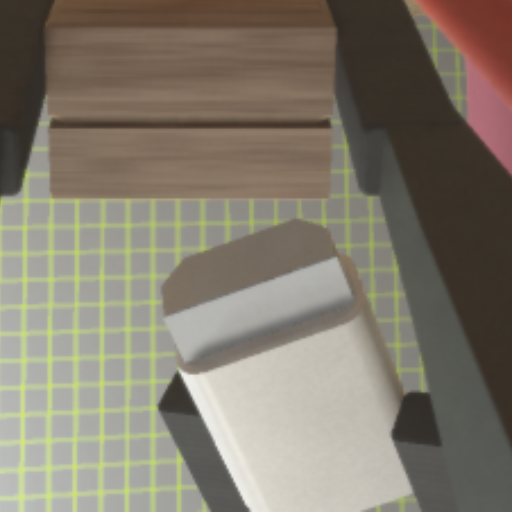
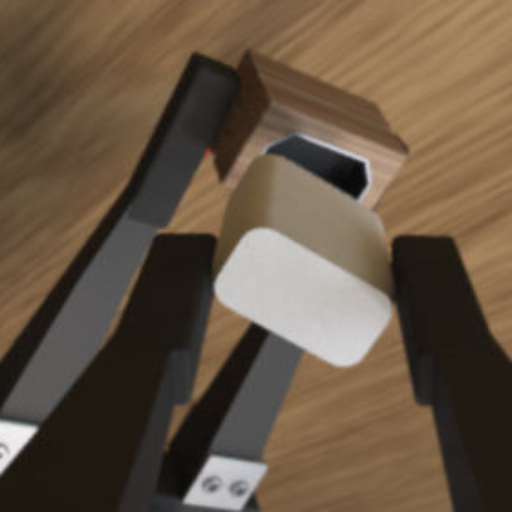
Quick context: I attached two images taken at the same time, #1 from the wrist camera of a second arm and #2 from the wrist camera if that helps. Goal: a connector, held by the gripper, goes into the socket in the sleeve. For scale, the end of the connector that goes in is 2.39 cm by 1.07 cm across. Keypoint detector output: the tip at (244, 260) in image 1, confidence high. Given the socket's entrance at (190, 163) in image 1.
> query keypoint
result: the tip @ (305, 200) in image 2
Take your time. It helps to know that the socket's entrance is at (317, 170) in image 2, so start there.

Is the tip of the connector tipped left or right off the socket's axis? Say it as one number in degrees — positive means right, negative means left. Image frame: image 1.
-20

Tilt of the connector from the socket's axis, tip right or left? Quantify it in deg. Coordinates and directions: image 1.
20 deg left

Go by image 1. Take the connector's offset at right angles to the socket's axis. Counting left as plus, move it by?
7.2 mm

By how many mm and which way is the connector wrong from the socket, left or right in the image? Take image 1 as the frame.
7.2 mm right

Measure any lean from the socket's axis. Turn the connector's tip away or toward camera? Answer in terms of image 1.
away

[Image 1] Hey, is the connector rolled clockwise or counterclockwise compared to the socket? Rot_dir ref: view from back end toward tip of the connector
clockwise

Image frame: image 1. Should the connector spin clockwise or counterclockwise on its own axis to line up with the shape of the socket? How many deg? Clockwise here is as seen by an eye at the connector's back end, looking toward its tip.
3 deg counterclockwise
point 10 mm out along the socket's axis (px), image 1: (190, 232)
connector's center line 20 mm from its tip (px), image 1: (291, 368)
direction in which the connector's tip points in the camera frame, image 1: [-0.35, -0.86, -0.38]
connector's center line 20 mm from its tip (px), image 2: (304, 241)
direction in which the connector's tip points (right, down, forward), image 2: [-0.02, -0.36, 0.93]
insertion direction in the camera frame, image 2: [-0.27, -0.59, 0.76]
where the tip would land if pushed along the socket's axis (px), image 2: (287, 159)
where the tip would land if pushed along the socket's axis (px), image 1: (245, 163)
